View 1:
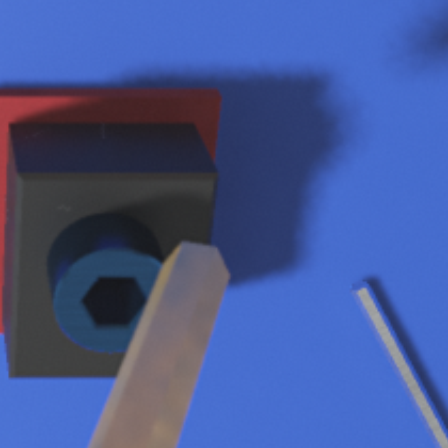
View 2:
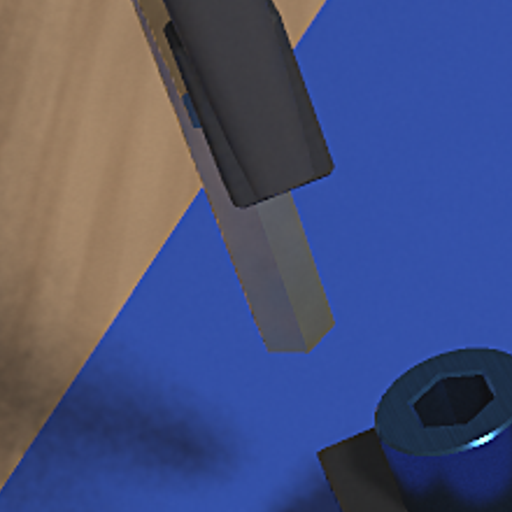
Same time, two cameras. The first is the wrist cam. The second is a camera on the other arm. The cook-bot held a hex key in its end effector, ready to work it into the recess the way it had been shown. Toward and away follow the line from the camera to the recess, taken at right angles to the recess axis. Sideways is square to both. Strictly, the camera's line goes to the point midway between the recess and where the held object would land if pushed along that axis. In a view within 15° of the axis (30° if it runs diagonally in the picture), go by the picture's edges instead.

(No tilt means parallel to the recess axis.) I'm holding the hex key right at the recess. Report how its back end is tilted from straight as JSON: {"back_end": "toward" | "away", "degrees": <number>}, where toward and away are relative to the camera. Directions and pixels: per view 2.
{"back_end": "toward", "degrees": 21}

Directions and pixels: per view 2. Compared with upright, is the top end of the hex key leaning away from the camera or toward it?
toward

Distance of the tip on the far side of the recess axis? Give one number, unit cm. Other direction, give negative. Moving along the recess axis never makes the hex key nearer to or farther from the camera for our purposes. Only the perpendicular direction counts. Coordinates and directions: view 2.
+0.80

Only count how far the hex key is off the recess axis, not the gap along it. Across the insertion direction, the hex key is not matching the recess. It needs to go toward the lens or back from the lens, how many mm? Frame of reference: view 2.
Toward the lens, 8.0 mm.

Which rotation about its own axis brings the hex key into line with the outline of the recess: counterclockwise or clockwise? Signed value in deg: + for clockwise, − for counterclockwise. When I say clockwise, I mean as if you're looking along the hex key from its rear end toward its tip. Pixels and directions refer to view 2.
0

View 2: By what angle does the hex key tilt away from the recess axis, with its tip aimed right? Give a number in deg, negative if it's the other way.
-1
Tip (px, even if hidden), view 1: [197, 267]
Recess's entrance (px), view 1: [114, 302]
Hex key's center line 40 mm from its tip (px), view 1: [137, 432]
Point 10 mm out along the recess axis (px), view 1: [124, 339]
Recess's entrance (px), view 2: [452, 398]
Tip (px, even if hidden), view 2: [296, 325]
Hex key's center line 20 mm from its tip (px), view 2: [261, 228]
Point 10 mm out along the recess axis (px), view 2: [430, 332]
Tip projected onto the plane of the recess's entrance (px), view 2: [325, 401]
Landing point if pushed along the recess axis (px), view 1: [181, 227]

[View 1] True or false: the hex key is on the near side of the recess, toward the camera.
True
